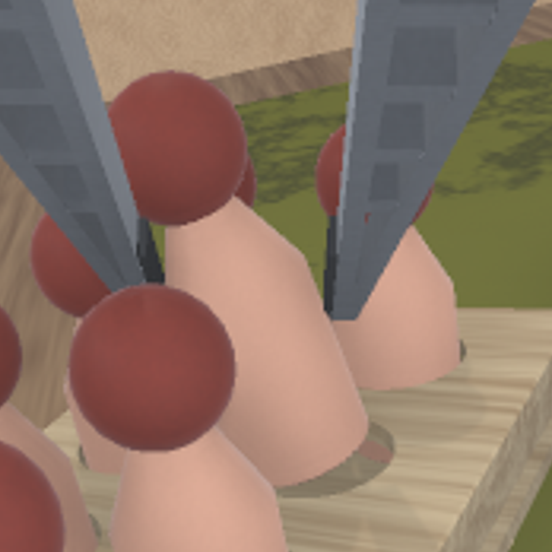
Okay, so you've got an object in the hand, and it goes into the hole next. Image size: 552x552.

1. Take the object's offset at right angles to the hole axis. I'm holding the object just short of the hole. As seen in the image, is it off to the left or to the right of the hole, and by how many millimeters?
To the left, 2 mm
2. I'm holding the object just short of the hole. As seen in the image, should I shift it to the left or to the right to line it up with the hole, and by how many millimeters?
To the right, 2 mm
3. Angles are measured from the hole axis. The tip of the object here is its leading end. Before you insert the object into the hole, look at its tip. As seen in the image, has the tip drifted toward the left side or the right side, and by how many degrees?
The right side, 11 degrees
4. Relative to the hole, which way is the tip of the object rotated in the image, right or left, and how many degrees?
Right, 11 degrees
